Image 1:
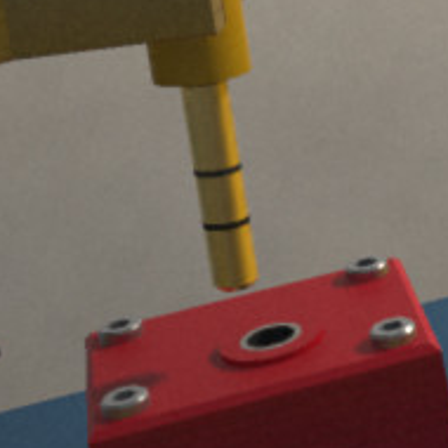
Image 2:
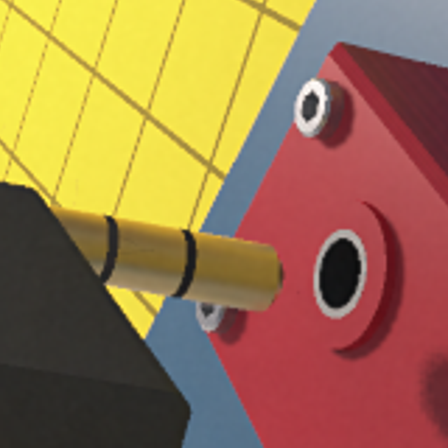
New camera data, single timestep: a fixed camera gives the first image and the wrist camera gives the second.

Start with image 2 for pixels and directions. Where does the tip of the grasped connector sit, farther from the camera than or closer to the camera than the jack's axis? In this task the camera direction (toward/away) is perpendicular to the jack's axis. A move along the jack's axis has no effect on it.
Closer

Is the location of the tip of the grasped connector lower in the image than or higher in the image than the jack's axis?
Lower

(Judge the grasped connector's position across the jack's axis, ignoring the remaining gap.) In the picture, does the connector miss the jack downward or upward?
It misses downward in the picture.

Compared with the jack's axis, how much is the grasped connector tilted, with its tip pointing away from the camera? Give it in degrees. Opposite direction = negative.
-6

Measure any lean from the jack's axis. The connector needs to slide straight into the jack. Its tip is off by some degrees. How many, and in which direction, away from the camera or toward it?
6 degrees, toward the camera.

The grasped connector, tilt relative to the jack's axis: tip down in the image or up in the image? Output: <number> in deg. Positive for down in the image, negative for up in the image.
-1
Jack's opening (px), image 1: (270, 336)
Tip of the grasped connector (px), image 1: (236, 286)
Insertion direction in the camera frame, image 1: [0.15, 0.94, 0.32]
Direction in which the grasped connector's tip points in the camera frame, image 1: [0.10, 0.97, 0.23]
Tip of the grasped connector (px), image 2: (272, 280)
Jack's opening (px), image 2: (339, 273)
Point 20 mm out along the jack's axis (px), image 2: (153, 235)
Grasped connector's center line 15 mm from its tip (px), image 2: (121, 253)
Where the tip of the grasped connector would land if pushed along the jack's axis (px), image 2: (349, 295)
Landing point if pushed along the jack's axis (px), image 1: (250, 340)
